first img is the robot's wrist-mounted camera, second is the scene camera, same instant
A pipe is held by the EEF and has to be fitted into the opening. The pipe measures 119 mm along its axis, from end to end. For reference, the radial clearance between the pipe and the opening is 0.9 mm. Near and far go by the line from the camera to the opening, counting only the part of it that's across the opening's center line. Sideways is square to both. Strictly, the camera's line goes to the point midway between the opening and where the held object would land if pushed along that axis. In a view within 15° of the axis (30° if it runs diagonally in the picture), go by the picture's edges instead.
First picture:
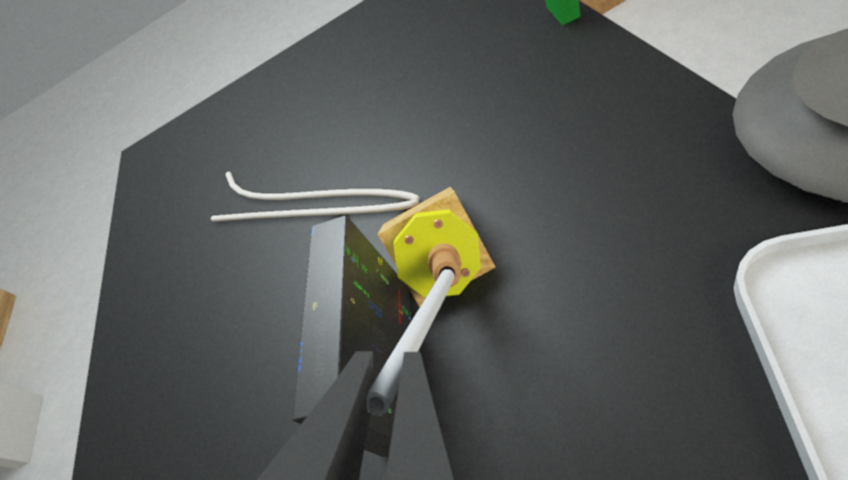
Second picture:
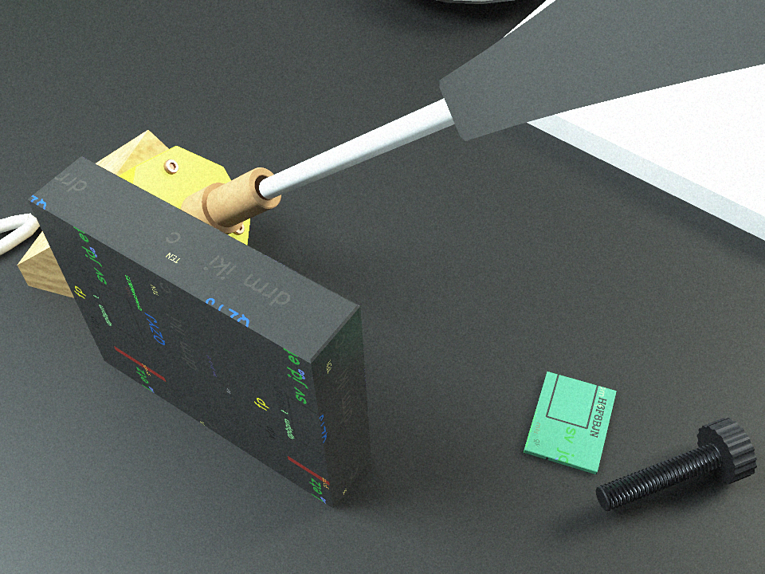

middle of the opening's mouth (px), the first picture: (447, 274)
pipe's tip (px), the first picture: (447, 276)
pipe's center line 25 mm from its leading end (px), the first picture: (439, 291)
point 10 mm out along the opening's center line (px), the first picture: (448, 279)
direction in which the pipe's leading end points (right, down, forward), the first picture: [0.21, -0.20, 0.96]
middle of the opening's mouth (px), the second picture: (265, 187)
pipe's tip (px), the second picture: (268, 188)
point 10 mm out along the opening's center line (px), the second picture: (284, 178)
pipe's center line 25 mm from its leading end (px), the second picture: (307, 172)
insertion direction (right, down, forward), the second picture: [-0.71, 0.23, 0.67]
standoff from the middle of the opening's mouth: 1 mm
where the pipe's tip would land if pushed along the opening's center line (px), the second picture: (266, 189)
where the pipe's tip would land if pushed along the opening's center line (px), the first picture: (447, 275)

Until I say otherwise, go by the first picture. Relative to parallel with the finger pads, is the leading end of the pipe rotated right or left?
right

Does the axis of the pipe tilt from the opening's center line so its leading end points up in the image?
yes

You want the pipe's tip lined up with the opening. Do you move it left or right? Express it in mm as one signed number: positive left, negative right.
0

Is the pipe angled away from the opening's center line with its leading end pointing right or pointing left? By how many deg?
12° right

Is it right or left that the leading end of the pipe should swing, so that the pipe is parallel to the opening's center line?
left

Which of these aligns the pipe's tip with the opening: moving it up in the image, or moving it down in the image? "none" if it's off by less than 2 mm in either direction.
none
